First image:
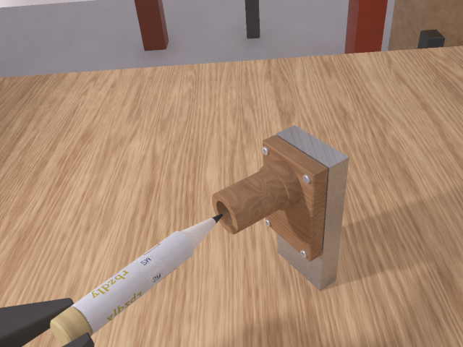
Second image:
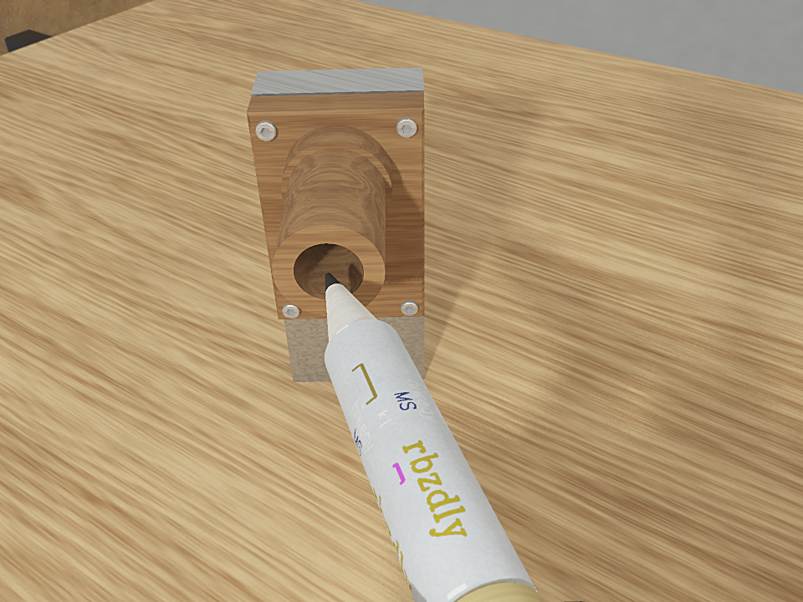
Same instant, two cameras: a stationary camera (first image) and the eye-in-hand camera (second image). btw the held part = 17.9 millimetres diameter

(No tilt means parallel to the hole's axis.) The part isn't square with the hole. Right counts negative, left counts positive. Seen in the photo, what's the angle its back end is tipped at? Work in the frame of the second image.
-15°
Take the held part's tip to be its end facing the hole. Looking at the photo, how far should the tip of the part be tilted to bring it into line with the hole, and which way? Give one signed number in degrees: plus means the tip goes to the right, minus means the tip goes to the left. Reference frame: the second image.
15°
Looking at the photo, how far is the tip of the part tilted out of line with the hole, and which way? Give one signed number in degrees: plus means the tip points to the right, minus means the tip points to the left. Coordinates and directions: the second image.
-15°
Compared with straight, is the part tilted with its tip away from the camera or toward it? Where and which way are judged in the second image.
It's tilted with its tip away from the camera.
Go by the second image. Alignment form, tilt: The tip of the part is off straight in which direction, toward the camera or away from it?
The tip is off straight by 9° away from the camera.
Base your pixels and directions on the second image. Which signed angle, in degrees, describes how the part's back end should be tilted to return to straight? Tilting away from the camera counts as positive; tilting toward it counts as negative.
+9°
